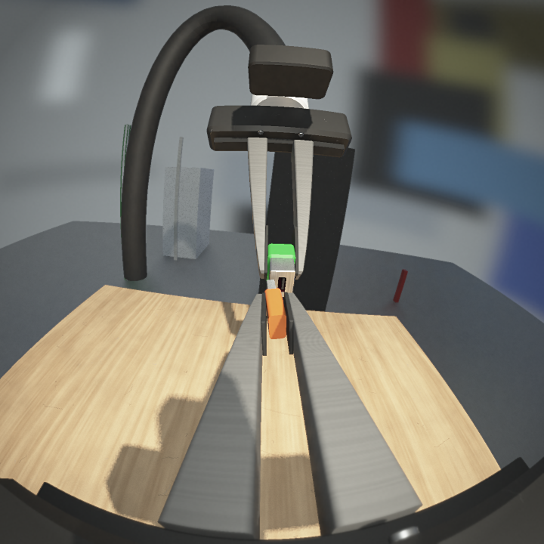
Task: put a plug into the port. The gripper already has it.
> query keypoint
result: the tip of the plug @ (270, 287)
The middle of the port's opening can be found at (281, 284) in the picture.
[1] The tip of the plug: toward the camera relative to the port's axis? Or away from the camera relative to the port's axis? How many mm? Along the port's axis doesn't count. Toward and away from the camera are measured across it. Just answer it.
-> Toward, 1.7 mm

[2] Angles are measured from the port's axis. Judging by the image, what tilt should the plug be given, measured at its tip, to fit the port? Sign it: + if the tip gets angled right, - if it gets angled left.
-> 5°

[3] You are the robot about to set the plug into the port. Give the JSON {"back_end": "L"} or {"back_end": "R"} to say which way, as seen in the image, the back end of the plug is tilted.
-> {"back_end": "R"}

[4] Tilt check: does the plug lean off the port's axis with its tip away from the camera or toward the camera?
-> Away

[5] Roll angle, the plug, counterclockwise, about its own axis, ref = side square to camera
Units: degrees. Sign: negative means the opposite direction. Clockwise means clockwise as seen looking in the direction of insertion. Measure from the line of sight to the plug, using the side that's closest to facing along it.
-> -6
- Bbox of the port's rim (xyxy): [277, 277, 286, 291]
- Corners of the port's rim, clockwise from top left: (278, 277), (286, 277), (284, 291), (277, 291)
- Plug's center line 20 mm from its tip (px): (274, 309)
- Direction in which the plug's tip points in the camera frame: [-0.11, -0.56, 0.82]
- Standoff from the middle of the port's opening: 3.6 mm
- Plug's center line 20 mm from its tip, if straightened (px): (271, 312)
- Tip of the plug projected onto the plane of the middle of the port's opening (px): (270, 283)
